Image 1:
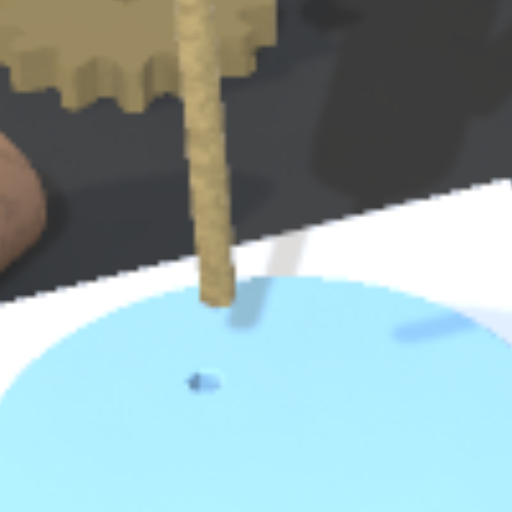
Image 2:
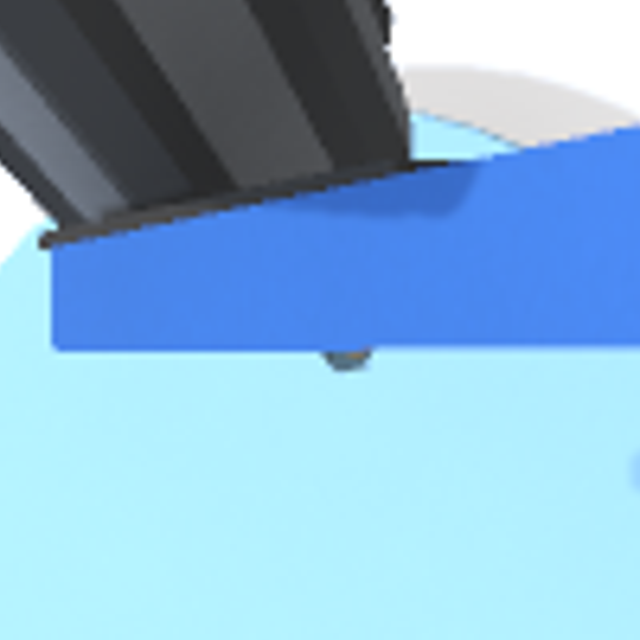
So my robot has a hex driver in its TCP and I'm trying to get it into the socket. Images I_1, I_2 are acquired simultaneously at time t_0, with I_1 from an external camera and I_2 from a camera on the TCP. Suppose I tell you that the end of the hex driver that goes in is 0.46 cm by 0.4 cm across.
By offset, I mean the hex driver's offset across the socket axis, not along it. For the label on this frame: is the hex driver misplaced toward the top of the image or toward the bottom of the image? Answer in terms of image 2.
Bottom
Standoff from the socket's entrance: 12.0 mm

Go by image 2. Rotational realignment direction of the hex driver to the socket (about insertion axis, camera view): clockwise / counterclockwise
clockwise

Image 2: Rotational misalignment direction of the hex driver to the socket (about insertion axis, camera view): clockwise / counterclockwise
counterclockwise
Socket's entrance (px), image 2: [348, 345]
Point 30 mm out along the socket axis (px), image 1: [192, 185]
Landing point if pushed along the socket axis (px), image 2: [374, 356]
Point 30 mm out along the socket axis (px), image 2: [294, 279]

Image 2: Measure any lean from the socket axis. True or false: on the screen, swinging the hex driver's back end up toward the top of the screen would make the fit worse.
True

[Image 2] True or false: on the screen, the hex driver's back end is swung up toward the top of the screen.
True
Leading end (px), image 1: [219, 300]
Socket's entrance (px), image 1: [205, 381]
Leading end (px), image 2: [356, 332]

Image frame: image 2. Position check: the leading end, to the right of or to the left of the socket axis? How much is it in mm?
2.2 mm right

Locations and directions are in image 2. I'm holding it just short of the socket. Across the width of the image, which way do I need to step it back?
To the left.
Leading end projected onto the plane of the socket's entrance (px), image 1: [223, 377]
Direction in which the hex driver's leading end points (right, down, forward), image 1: [0.10, 0.80, 0.59]
